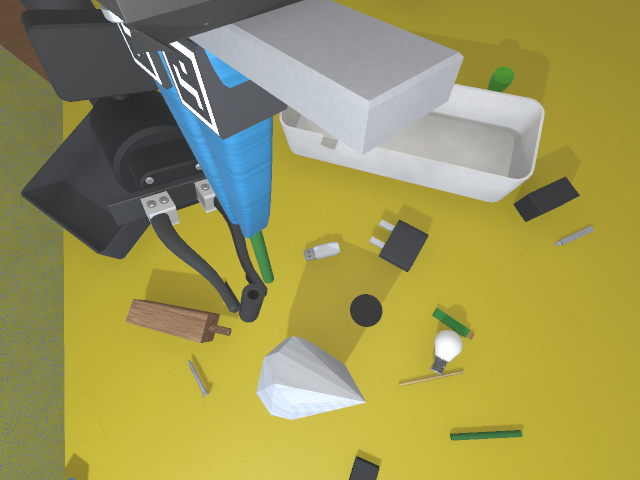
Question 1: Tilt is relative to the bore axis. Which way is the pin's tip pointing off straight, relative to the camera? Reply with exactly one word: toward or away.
toward
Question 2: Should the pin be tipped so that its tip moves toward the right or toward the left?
Its tip should move toward the left.
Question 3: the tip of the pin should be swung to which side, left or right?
left
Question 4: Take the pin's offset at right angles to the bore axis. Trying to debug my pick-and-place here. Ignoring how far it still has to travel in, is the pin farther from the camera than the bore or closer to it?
Farther
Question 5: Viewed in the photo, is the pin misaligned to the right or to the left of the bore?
Right
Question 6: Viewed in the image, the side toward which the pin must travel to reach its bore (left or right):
Left
